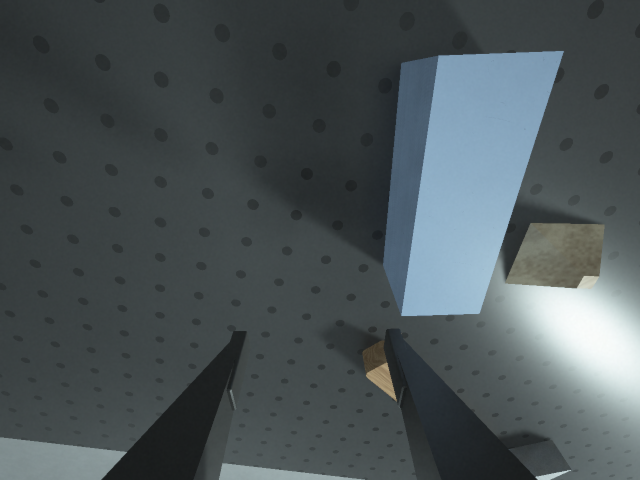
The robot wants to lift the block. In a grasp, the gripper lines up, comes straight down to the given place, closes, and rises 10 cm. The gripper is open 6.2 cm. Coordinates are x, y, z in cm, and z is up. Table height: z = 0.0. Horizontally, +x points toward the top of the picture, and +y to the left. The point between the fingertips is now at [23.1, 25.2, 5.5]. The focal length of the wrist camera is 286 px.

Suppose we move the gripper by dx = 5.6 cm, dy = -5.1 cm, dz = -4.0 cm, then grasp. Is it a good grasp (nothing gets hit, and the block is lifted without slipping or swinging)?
Yes.
